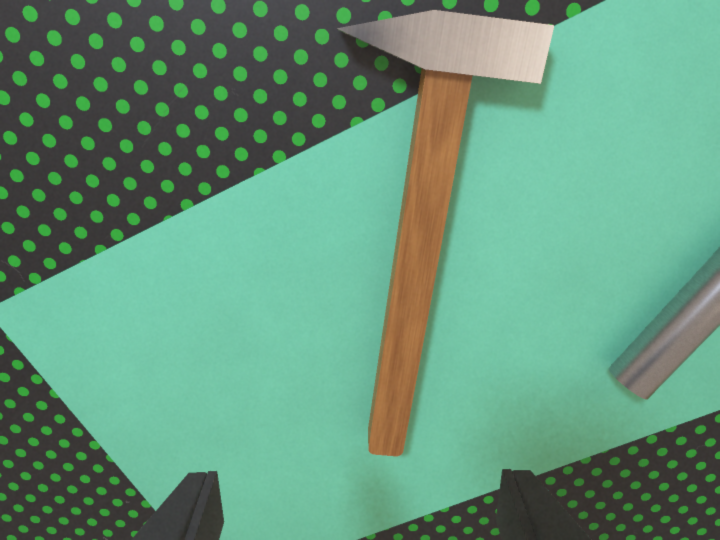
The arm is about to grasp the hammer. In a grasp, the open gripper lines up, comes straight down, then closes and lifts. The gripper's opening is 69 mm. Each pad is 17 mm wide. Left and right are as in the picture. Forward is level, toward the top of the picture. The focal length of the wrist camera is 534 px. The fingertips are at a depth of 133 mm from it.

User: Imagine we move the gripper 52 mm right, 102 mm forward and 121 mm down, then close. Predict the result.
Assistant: A finger hits the hammer on the way in.

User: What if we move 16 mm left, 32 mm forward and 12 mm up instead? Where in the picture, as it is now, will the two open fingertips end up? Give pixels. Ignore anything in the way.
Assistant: (115, 425) and (452, 422)

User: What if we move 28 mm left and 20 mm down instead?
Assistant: (140, 442) and (382, 440)

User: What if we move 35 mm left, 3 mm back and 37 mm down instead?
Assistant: (138, 414) and (357, 412)
